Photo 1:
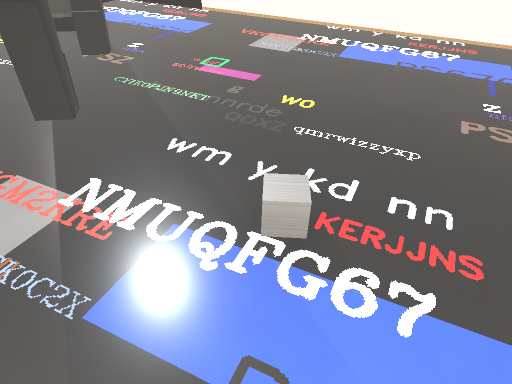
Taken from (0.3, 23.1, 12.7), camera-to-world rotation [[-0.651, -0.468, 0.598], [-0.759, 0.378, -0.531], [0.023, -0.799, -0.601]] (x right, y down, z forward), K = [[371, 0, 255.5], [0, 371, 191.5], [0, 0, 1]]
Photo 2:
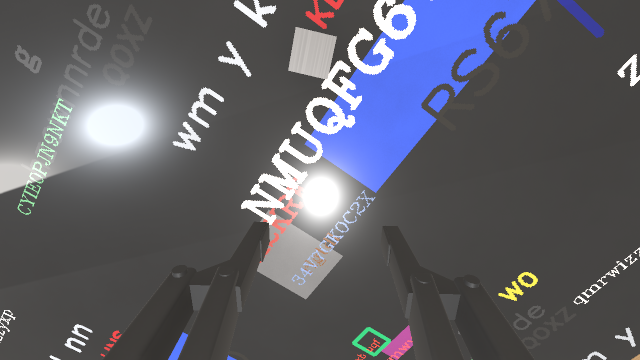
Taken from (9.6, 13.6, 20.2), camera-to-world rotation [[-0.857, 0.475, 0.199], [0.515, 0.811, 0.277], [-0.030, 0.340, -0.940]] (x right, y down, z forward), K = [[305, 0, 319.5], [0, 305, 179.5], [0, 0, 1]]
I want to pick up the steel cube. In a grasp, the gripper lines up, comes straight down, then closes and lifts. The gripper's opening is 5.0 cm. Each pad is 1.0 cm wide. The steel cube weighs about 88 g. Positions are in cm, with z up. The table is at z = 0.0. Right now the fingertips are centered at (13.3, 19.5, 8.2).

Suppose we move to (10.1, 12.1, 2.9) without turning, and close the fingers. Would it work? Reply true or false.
false

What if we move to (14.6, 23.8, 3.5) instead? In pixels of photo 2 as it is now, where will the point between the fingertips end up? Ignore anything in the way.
(343, 257)

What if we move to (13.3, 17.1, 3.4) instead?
(305, 160)

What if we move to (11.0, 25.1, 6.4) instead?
(416, 277)

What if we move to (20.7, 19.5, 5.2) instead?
(217, 263)
